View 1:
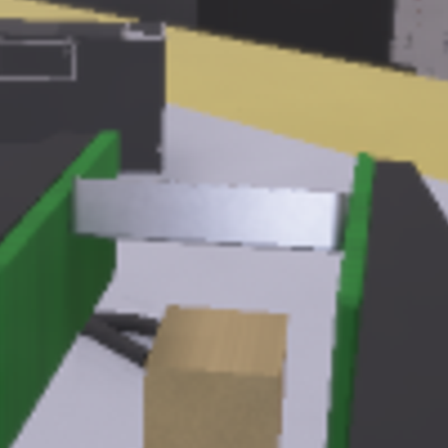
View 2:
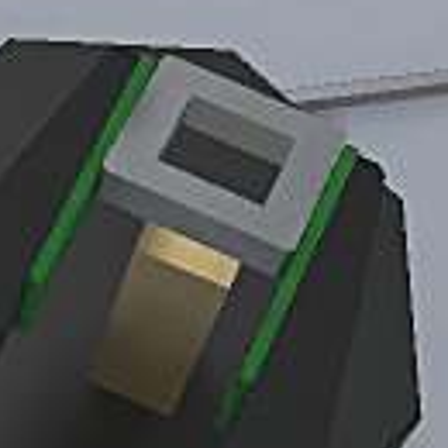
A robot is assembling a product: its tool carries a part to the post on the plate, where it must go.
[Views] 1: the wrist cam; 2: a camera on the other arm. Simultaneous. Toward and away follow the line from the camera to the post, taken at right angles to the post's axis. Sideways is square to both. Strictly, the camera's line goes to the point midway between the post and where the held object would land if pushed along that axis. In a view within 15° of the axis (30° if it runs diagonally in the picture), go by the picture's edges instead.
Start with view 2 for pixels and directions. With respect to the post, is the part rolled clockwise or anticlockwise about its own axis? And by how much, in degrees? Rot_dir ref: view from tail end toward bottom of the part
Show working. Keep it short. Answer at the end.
Across its bottom, its midline runs from [123, 137] to [310, 219]
Matched to the post, that would run from [122, 139] to [311, 217]
So it's rolled about 2° clockwise
Final answer: 2° clockwise
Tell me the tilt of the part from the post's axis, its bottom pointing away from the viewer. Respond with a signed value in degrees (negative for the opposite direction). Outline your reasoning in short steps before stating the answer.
If it were straight, the part would be seen about 28° from end-on
It's seen about 48° from end-on
Its tail end leans 48 - 28 = 20° away from the viewer, so its bottom points toward the viewer
Final answer: -20
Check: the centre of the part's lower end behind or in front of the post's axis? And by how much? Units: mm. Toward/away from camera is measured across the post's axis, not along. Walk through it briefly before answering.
View 2: bottom at [215, 178], post at [199, 227]
View 1: bottom at [222, 238], post at [220, 338]
Let g be the gap along the axis, d the offset away from view 2's camera, and s the offset to the right in view 2
s ≈ -0.4 mm
In view 2 it looks 5.7 mm out along the axis: 0.45 g + 0.89 d = 5.7
In view 1 it looks 8.5 mm out along the axis: 0.88 g + 0.47 d - 0.04 s = 8.5
Solving: g = 8.5 mm, d = 2.1 mm
Final answer: 2.1 mm behind
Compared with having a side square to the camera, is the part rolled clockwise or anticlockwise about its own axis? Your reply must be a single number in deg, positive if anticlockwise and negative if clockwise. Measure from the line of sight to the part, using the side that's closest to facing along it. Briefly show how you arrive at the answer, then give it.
Across its bottom, its midline runs from [123, 137] to [310, 219]
Square to the camera, that would run from [121, 141] to [311, 215]
So it's rolled about 4° clockwise
Final answer: -4
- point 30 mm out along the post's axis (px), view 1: [236, 0]
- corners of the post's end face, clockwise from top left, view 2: [170, 167], [263, 206], [229, 288], [135, 248]
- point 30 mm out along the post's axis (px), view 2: [249, 105]
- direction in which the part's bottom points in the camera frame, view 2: [-0.13, 0.74, 0.66]
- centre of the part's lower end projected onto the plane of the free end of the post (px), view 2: [202, 210]
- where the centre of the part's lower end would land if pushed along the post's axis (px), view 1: [218, 326]
